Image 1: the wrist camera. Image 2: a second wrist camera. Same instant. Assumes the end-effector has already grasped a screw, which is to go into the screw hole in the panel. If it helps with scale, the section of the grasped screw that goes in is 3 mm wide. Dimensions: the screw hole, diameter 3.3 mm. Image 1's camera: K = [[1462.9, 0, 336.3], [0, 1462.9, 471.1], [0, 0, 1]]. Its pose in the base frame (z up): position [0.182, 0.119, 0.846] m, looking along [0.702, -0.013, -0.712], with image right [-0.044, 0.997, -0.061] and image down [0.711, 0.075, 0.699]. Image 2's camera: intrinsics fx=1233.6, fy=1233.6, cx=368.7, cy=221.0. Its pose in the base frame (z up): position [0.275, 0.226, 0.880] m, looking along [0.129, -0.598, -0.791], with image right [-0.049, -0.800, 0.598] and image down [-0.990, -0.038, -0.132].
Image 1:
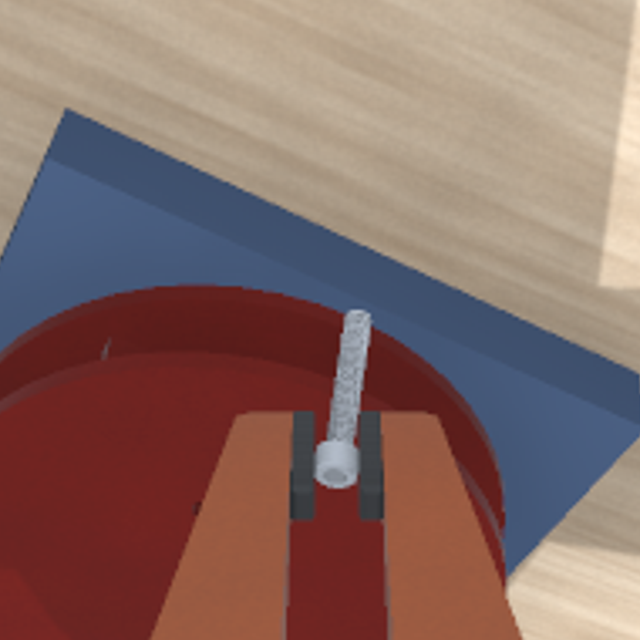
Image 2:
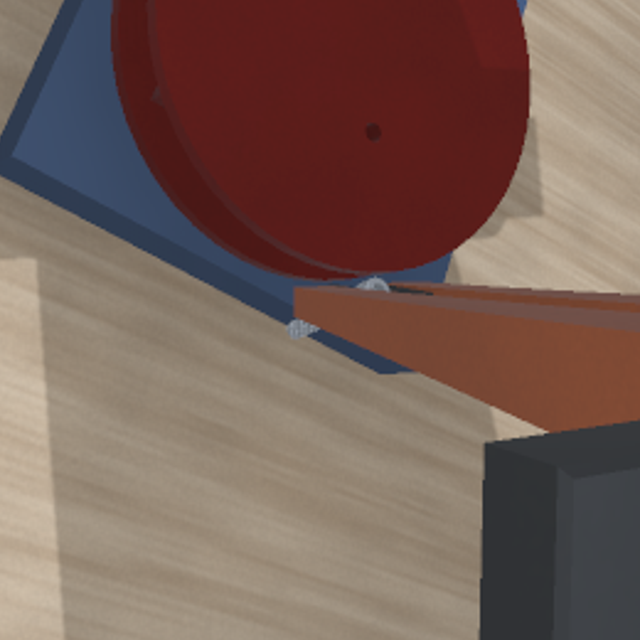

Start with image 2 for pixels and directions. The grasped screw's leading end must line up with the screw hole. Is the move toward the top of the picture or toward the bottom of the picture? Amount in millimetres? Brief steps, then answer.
Tip at [293, 330], screw hole at [373, 132]
Gap along the axis ≈ 0.4 mm
Pushed straight in, it lands at [292, 330]
Its miss has a component of 176.0 px toward the bottom of the picture
Scale that way ≈ 6.11 px/mm
Offset = 176.0 / 6.11 = 28.8 mm
Answer: 28.8 mm up
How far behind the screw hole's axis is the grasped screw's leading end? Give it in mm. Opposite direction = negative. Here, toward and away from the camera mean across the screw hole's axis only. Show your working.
Image 2: tip at [293, 330], screw hole at [373, 132]
Image 1: tip at [358, 318], screw hole at [204, 510]
Let g be the gap along the axis, d the offset away from image 2's camera, and s the offset downward in image 2
s ≈ 28.8 mm
In image 2 it looks -21.3 mm out along the axis: 0.63 g + 0.77 d - 0.08 s = -21.3
In image 1 it looks 13.2 mm across the axis (right is positive): -0.94 d - 0.35 s = 13.2
Solving: g = 0.1 mm, d = -24.8 mm
Answer: -24.8
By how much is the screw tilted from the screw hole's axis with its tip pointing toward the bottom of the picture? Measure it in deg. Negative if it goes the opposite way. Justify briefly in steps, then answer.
Tip at [293, 330]
10 mm back along its center line: [331, 313]
If it were straight, that would be at [330, 326]
The difference has a component of 11.9 px toward the top of the picture
At about 6.61 px/mm, that's 11.9 / 6.61 = 1.8 mm
Its tail end leans asin(1.8 / 10) = 10° that way, so its tip points toward the bottom of the picture
Answer: 10
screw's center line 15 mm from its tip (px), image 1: [342, 425]
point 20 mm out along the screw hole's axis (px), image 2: [449, 107]
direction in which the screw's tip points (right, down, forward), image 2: [-0.62, 0.32, 0.72]
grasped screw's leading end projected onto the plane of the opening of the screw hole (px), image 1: [358, 315]
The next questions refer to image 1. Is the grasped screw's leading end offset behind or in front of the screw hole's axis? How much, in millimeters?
34.8 mm in front
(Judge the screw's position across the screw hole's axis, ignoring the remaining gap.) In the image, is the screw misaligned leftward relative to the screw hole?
No
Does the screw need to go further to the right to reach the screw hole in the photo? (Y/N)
N
